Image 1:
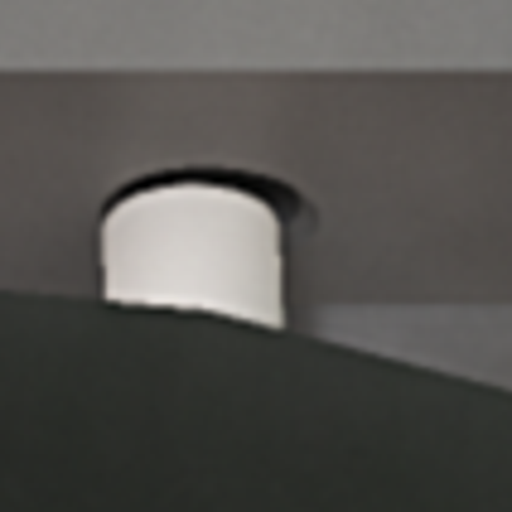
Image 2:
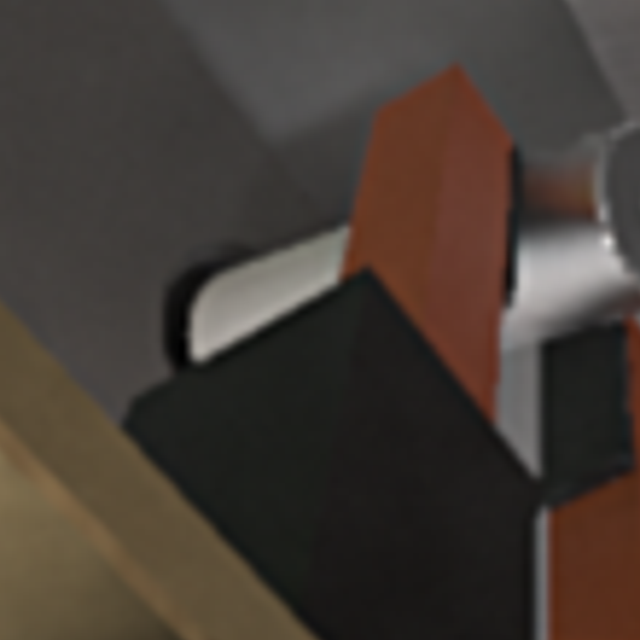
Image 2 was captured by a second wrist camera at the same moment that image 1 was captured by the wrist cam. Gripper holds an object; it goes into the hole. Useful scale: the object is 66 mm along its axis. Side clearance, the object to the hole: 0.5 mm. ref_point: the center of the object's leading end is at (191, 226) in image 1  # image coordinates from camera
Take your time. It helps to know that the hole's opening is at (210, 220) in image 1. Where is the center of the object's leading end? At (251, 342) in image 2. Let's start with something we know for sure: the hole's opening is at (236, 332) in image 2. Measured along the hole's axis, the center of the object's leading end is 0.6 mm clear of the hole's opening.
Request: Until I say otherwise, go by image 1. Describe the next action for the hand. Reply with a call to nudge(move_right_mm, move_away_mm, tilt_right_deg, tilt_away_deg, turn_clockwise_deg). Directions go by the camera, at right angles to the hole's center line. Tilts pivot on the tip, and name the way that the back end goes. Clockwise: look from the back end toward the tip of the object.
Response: nudge(2.0, -0.4, -3, 2, 0)
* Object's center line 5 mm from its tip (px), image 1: (192, 269)
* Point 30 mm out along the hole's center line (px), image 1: (206, 493)
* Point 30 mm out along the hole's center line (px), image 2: (412, 282)
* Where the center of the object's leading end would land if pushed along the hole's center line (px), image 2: (248, 343)
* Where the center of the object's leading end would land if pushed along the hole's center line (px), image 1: (191, 221)
